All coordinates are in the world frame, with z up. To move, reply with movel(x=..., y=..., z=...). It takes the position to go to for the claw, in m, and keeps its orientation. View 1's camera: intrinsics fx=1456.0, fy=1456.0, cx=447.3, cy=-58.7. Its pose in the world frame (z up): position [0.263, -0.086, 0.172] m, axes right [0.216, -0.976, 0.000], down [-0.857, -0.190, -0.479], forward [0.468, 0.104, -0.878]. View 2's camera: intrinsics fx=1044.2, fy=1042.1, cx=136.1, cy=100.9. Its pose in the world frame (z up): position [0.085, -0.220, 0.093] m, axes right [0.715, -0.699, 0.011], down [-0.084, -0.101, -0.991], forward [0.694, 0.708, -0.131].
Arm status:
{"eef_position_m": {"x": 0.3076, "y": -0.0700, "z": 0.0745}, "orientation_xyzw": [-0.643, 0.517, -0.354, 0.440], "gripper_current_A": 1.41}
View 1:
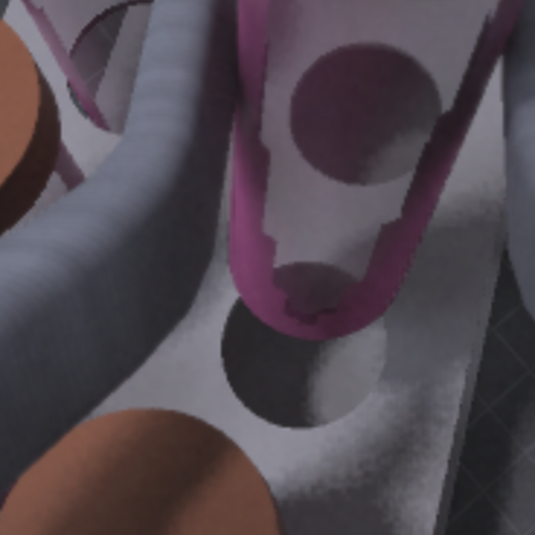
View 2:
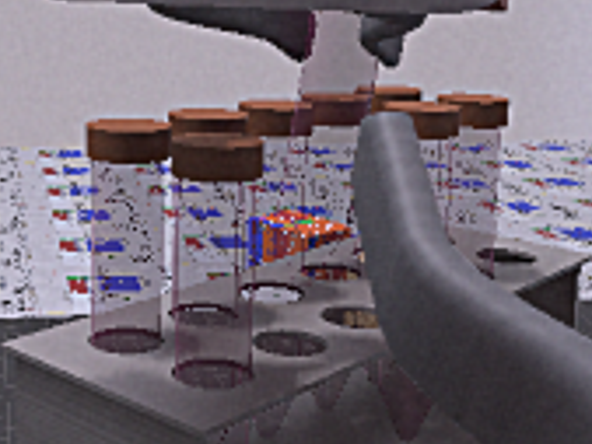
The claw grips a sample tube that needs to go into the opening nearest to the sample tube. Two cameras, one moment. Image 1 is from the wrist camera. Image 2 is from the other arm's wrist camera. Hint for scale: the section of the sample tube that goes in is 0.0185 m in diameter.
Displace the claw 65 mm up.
movel(x=0.3076, y=-0.0700, z=0.1395)
